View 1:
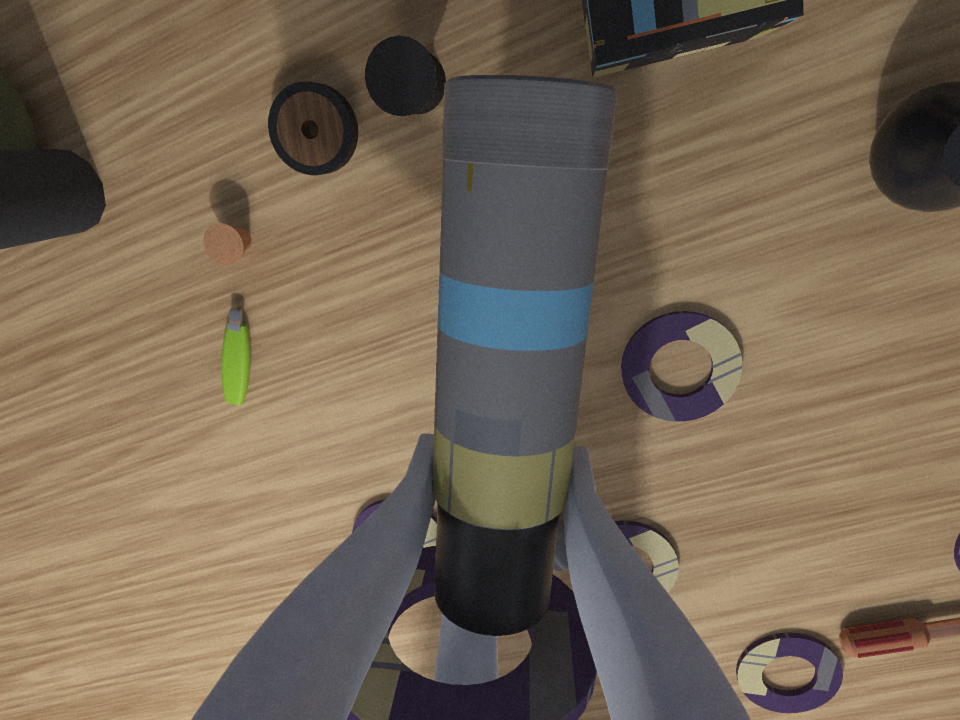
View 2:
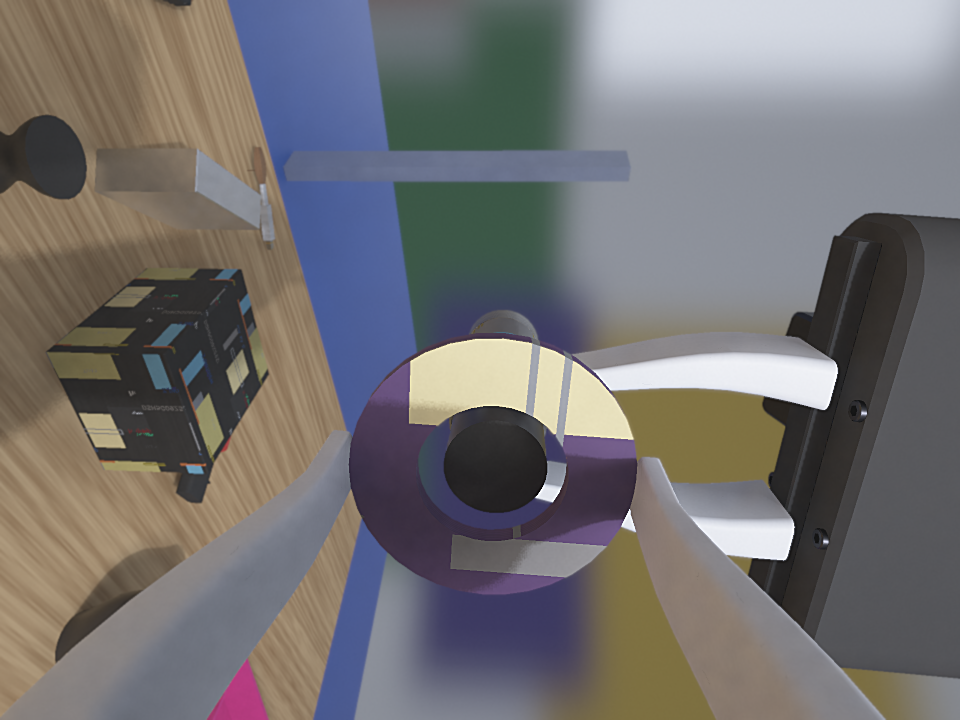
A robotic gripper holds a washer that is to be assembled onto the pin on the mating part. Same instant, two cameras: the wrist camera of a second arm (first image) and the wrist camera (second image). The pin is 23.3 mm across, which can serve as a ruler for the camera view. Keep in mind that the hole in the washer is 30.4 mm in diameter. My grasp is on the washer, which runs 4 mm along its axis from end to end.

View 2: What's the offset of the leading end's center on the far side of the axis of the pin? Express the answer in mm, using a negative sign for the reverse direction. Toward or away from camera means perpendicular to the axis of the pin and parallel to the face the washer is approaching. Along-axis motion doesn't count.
-5.9
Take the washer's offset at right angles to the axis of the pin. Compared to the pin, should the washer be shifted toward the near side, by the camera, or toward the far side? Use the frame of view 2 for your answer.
Toward the far side, 5.9 mm.
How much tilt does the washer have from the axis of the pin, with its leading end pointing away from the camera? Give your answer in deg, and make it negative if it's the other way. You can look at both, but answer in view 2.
0
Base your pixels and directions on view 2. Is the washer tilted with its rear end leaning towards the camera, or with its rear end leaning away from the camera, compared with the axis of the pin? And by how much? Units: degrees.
0°
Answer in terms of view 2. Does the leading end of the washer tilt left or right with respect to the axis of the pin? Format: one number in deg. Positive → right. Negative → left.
-1
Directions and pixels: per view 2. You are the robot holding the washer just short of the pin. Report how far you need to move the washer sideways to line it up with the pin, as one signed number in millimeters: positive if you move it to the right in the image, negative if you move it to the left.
+0.7 mm
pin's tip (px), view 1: (491, 592)
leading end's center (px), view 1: (461, 625)
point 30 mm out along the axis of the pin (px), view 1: (483, 704)
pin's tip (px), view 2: (495, 468)
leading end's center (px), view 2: (492, 466)
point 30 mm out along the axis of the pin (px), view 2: (490, 550)
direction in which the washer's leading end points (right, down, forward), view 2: [0.03, -0.32, 0.95]
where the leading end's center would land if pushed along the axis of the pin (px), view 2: (493, 444)
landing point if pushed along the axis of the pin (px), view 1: (463, 586)
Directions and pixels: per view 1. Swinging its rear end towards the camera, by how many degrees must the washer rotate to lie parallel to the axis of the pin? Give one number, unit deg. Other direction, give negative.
-1
